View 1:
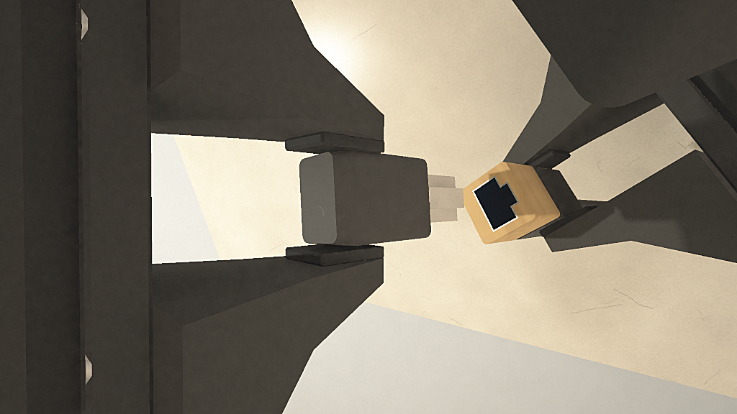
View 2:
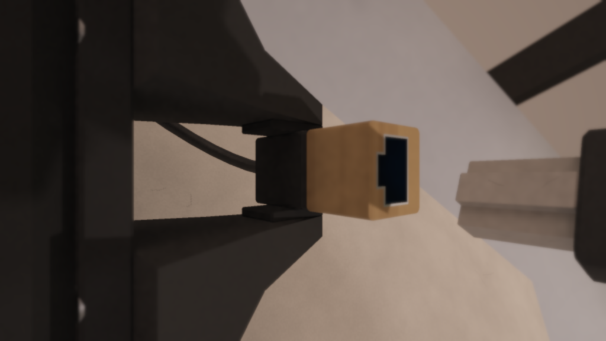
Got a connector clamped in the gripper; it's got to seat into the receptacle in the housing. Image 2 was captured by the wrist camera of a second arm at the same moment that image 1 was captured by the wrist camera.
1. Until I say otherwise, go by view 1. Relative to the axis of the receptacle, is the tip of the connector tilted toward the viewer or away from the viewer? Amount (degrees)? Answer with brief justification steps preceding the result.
Tip at (446, 199)
30 mm back along its center line: (365, 199)
If it were straight, that would be at (362, 199)
The difference has a component of 3.0 px toward the viewer
At about 3.14 px/mm, that's 3.0 / 3.14 = 1.0 mm
Its back end leans asin(1.0 / 30) = 2° that way, so its tip points away from the viewer
Answer: 2° away

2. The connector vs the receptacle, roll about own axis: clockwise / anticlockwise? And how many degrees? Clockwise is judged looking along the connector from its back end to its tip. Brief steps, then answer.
Across its tip, its midline runs from (444, 178) to (447, 221)
Matched to the receptacle, that would run from (437, 181) to (455, 218)
So it's rolled about 26° clockwise
Answer: 26° clockwise

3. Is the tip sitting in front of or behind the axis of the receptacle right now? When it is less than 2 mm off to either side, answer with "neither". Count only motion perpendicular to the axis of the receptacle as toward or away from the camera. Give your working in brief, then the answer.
View 1: tip at (446, 199), receptacle at (494, 203)
View 2: tip at (470, 199), receptacle at (396, 170)
Let g be the gap along the axis, d the offset away from view 1's camera, and s the offset downward in view 1
s ≈ -1.1 mm
In view 1 it looks 12.2 mm out along the axis: 0.48 g + 0.88 d + 0.01 s = 12.2
In view 2 it looks 12.4 mm out along the axis: 0.84 g + 0.47 d + 0.27 s = 12.4
Solving: g = 10.6 mm, d = 8.1 mm
Answer: behind

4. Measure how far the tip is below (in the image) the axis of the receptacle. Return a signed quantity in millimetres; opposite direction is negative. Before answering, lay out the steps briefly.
Tip at (446, 199), receptacle at (494, 203)
Gap along the axis ≈ 10.5 mm
Pushed straight in, it lands at (467, 199)
Its miss has a component of 3.9 px toward the top of the picture
Scale that way ≈ 3.57 px/mm
Offset = 3.9 / 3.57 = 1.1 mm
Answer: -1.1
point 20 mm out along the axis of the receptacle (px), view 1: (450, 204)
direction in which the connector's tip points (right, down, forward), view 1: [0.71, -0.01, 0.70]
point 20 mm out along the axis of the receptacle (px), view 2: (524, 170)
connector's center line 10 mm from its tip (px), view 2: (540, 203)
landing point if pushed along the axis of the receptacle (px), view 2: (414, 195)

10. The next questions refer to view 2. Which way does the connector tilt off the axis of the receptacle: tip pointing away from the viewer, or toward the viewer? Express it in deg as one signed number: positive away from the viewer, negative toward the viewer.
2
